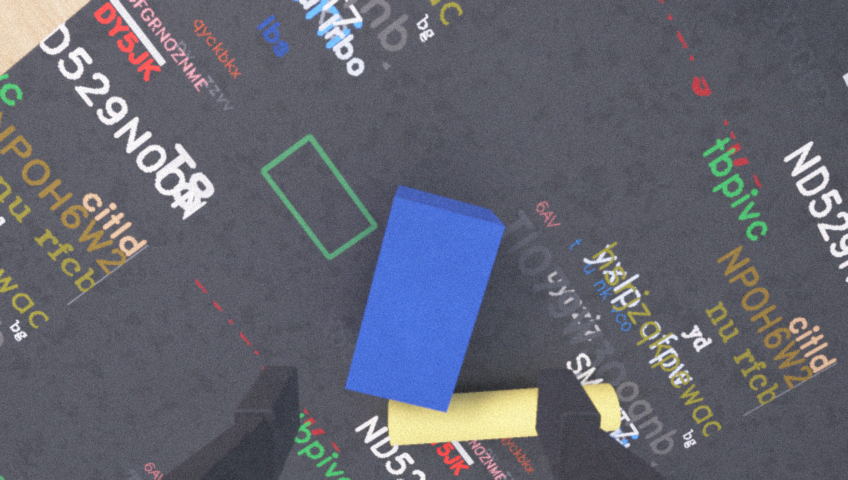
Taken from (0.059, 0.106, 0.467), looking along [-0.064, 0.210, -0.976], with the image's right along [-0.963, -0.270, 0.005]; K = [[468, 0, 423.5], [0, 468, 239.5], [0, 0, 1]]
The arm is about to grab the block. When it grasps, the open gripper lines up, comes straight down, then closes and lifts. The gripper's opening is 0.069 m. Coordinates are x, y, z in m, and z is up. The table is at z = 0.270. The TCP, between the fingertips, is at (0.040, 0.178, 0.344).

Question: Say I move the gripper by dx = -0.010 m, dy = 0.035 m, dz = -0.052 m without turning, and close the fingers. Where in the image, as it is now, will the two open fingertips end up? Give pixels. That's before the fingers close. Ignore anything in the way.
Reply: (336, 408) and (501, 409)

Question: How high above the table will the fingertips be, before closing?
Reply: 0.022 m

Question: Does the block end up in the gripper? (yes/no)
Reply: no

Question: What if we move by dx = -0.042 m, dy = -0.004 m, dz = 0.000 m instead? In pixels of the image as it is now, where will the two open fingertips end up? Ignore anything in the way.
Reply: (441, 419) and (674, 421)

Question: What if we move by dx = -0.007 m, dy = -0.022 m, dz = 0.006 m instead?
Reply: (338, 345) and (593, 348)

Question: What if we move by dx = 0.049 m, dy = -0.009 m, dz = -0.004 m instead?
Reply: (141, 323) and (381, 325)

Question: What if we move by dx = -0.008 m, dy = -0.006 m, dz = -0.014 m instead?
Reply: (340, 364) and (556, 366)

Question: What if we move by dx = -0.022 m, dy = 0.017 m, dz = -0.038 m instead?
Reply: (372, 396) and (553, 398)

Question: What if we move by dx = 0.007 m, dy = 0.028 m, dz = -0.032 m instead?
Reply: (285, 412) and (472, 413)
